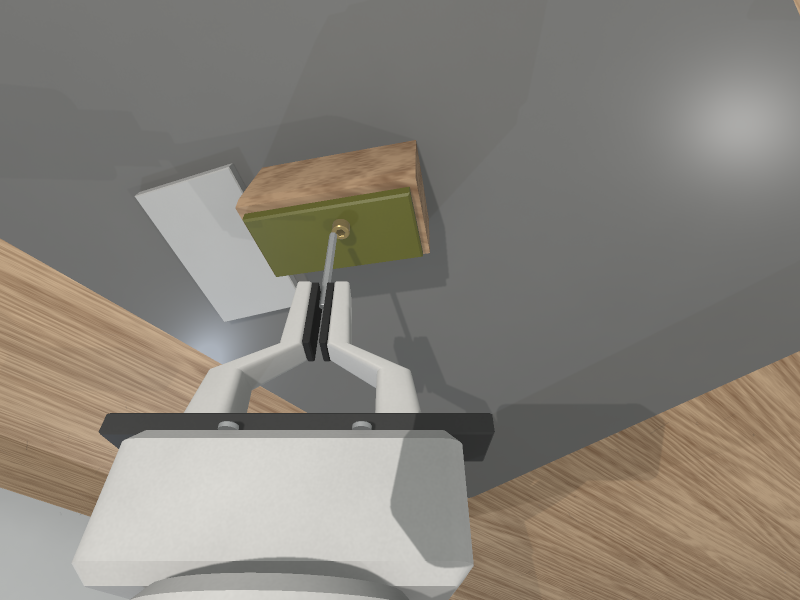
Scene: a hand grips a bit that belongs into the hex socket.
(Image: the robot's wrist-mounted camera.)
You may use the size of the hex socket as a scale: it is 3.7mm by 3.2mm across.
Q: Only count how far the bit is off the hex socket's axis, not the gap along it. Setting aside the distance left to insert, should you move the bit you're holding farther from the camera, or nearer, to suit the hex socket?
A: Farther
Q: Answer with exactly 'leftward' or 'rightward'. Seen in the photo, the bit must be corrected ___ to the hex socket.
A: rightward
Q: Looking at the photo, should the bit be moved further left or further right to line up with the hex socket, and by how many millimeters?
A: Further right, 2.8 mm
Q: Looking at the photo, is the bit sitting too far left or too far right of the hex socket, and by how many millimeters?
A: Too far left, 2.8 mm
